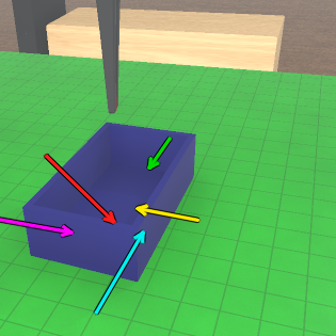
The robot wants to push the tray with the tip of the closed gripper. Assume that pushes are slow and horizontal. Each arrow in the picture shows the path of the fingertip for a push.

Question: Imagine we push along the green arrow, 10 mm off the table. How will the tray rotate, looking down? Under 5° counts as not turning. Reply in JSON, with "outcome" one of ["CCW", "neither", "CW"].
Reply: {"outcome": "neither"}
